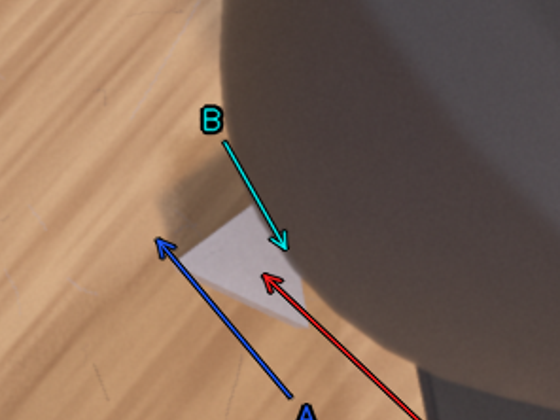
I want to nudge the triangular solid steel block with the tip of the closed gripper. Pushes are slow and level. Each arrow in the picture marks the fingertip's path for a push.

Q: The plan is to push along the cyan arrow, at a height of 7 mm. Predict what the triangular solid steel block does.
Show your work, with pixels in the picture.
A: The push goes from (224, 142) to (285, 248).
In the picture, it goes mostly down.
The center of mass is at (251, 261).
The push's line passes right of the center of mass.
Pushing down, right of the center of mass, turns it clockwise.
Answer: It slides, and turns clockwise by about 55° (seen from above).
